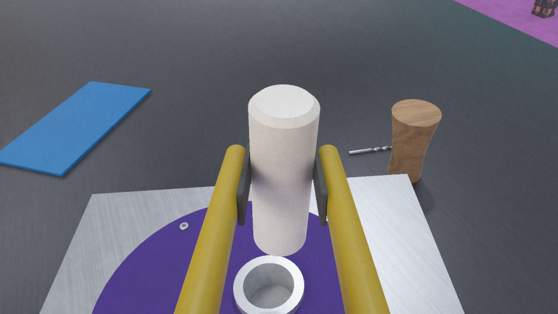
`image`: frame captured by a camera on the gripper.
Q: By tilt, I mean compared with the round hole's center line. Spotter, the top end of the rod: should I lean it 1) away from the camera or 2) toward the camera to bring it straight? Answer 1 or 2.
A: 1
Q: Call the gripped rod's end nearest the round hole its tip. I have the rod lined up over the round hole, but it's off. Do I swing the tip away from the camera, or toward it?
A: Toward the camera.
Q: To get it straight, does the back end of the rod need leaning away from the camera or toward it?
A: Away from the camera
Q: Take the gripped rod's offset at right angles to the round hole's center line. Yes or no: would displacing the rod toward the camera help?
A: Yes
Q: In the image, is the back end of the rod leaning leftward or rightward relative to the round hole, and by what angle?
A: Rightward, 4°
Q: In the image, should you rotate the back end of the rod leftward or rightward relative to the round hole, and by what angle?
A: Leftward, 4°
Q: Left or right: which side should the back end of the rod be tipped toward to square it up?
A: Left
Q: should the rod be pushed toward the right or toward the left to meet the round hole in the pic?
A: toward the left
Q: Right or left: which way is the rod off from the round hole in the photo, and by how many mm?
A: Right, 6.7 mm
